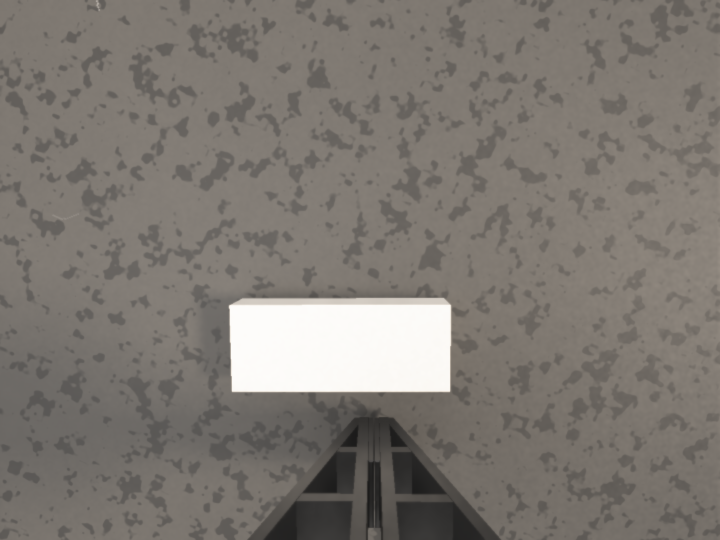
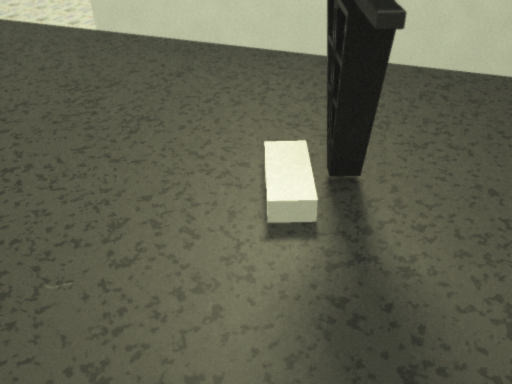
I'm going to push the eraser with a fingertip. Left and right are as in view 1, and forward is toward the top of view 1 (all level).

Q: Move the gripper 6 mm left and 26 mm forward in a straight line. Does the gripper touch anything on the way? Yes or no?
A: Yes
